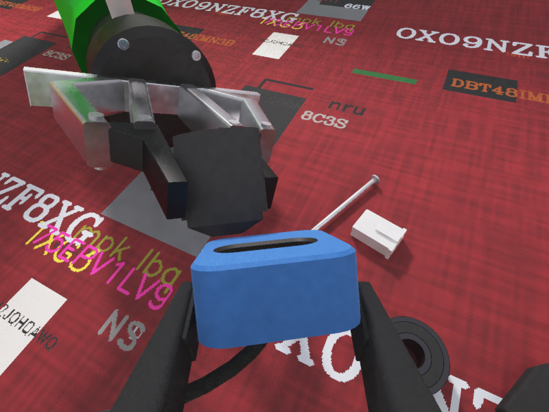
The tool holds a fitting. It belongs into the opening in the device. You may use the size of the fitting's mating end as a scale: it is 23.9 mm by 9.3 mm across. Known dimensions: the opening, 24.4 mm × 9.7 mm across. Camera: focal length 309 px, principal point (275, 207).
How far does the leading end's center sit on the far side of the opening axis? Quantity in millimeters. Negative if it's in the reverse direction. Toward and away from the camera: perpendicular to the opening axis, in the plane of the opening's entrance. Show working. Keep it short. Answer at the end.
Leading end at (227, 234), opening at (266, 244)
Gap along the axis ≈ 0.4 mm
Pushed straight in, it lands at (227, 236)
Its miss has a component of 12.3 px away from the camera
Scale that way ≈ 0.55 px/mm
Offset = 12.3 / 0.55 = 22.4 mm
=> 22.4
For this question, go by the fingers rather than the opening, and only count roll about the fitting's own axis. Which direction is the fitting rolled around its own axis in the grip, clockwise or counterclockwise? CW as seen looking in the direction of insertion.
Clockwise
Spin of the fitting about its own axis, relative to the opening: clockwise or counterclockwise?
Clockwise
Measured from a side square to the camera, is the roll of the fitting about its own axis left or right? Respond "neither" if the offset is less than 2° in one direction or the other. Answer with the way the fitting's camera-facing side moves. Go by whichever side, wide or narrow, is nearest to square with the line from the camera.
Left
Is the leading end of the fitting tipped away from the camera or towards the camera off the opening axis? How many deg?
Towards, 5°
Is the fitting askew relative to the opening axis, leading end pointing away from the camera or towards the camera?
Towards
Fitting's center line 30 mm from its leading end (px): (216, 141)
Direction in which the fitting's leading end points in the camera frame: [0.11, 0.99, -0.02]
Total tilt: 5°
